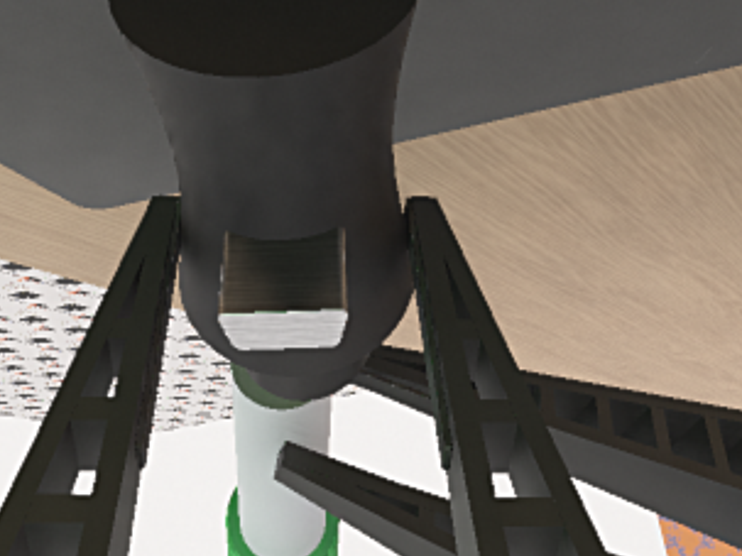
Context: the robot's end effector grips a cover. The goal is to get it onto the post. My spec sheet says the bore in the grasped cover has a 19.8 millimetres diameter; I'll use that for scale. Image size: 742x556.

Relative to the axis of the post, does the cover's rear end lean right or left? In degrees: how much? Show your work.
Leading end at (304, 337)
50 mm back along its center line: (283, 142)
If it were straight, that would be at (308, 130)
The difference has a component of 24.8 px left
At about 6.84 px/mm, that's 24.8 / 6.84 = 3.6 mm
Its rear end leans asin(3.6 / 50) = 4° that way, so its leading end points right
=> 4° left
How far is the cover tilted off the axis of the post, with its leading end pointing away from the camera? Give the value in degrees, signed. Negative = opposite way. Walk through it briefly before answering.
If it were straight, the cover would be seen about 34° from end-on
It's seen about 32° from end-on
Its rear end leans 34 - 32 = 2° closer to the camera, so its leading end points farther from the camera
=> +2
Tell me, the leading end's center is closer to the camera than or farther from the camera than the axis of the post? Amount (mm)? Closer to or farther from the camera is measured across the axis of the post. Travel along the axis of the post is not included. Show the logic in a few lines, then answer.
Leading end at (304, 337), post at (281, 360)
Gap along the axis ≈ 9.9 mm
Pushed straight on, it lands at (304, 369)
Its miss has a component of 9.6 px closer to the camera
Scale that way ≈ 4.94 px/mm
Offset = 9.6 / 4.94 = 1.9 mm
=> 1.9 mm closer
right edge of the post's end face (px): (333, 360)
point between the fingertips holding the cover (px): (294, 206)
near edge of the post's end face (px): (281, 409)
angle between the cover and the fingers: 82°
